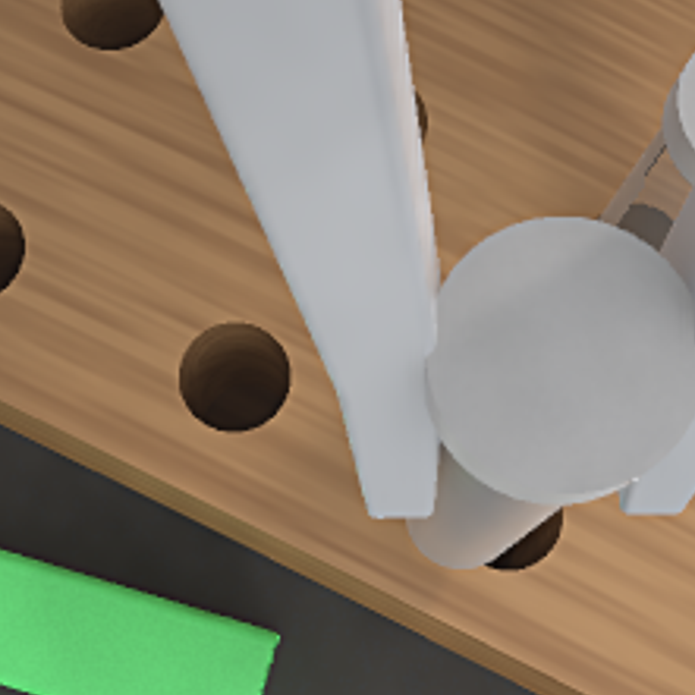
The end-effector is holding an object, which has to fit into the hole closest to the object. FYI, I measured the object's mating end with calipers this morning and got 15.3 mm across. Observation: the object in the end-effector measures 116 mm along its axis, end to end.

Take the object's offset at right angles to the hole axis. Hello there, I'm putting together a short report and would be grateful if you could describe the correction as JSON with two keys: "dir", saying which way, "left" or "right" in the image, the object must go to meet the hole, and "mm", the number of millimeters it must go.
{"dir": "right", "mm": 7.2}
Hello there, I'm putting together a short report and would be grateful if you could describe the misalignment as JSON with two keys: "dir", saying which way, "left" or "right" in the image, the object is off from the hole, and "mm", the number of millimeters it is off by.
{"dir": "left", "mm": 7.2}
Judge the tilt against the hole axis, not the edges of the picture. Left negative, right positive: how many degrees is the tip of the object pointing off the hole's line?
2°
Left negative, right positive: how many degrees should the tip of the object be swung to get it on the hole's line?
-2°
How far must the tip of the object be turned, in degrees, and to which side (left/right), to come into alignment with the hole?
2 degrees, left
